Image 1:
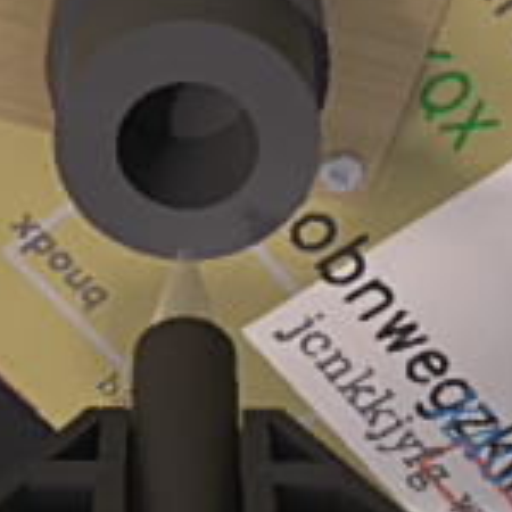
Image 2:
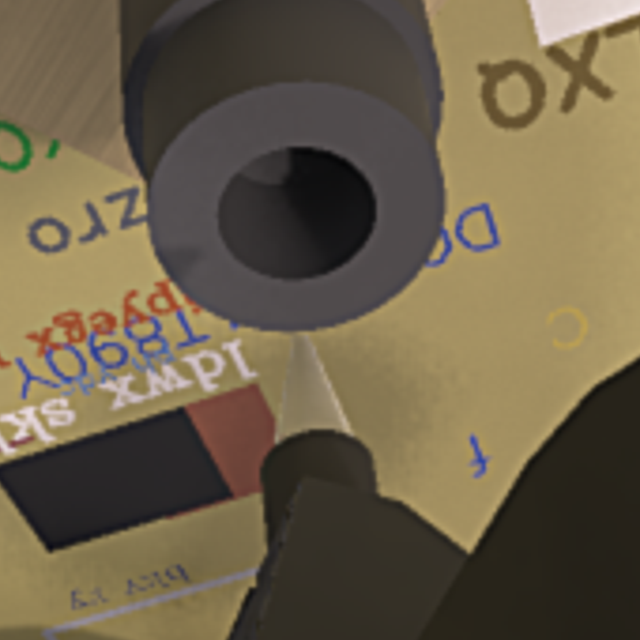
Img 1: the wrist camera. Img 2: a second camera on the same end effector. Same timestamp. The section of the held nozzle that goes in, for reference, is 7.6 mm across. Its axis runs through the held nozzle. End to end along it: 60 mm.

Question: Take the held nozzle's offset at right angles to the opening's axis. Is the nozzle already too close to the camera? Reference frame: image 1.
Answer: No
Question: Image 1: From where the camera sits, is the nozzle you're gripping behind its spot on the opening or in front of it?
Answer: Behind
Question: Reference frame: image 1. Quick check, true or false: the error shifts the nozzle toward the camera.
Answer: False
